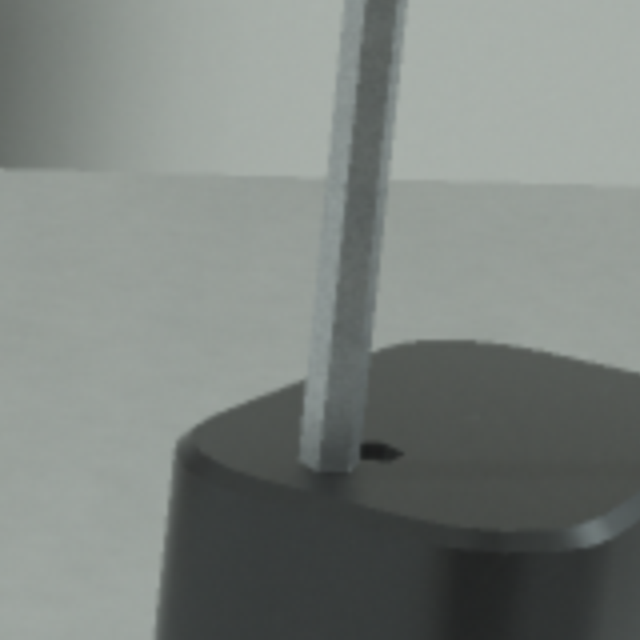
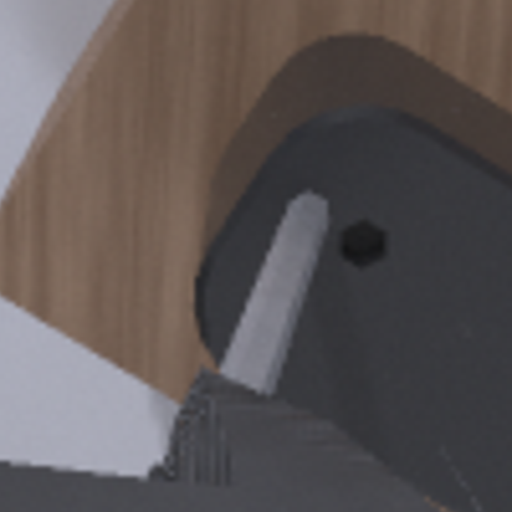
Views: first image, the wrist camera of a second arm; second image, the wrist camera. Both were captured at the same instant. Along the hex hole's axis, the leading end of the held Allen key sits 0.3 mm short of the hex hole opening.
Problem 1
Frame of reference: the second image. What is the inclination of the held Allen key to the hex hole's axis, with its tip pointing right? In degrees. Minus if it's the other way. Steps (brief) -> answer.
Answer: Tip at [309, 211]
30 mm back along its center line: [264, 334]
If it were straight, that would be at [312, 348]
The difference has a component of 47.4 px left
At about 16.23 px/mm, that's 47.4 / 16.23 = 2.9 mm
Its back end leans asin(2.9 / 30) = 6° that way, so its tip points right
So: +6
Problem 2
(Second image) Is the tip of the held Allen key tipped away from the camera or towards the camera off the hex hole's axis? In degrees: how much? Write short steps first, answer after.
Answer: Tip at [309, 211]
30 mm back along its center line: [264, 334]
If it were straight, that would be at [312, 348]
The difference has a component of 16.0 px towards the camera
At about 15.22 px/mm, that's 16.0 / 15.22 = 1.1 mm
Its back end leans asin(1.1 / 30) = 2° that way, so its tip points away from the camera
So: away, 2 degrees
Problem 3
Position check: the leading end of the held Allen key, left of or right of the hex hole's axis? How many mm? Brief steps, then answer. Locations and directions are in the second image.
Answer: Tip at [309, 211], hex hole at [363, 244]
Gap along the axis ≈ 0.3 mm
Pushed straight in, it lands at [309, 210]
Its miss has a component of 51.1 px left
Scale that way ≈ 13.1 px/mm
Offset = 51.1 / 13.1 = 3.9 mm
So: left, 3.9 mm
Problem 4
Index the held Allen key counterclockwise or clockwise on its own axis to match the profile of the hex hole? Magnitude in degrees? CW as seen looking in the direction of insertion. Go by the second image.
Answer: Hard to tell from this view: probably between 27 degrees clockwise and 1 degree counterclockwise. A closer look or another angle would help.
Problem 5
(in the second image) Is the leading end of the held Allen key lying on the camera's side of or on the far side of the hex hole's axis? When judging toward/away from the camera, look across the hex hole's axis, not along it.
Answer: camera's side
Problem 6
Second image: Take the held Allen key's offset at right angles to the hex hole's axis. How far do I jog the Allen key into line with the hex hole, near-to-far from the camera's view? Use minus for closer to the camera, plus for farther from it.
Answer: +3.0 mm
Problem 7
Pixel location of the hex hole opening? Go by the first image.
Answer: [369, 450]
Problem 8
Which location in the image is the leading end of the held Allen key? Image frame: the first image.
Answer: [328, 464]
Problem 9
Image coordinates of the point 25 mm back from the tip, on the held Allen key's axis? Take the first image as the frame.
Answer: [374, 13]
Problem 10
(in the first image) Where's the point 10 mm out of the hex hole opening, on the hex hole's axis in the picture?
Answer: [390, 276]
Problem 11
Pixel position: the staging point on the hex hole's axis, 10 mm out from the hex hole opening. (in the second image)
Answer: [367, 285]
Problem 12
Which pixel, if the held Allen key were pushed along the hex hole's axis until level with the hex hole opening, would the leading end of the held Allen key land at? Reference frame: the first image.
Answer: [327, 470]
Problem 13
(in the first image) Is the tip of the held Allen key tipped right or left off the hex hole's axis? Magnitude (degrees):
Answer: right, 1 degree
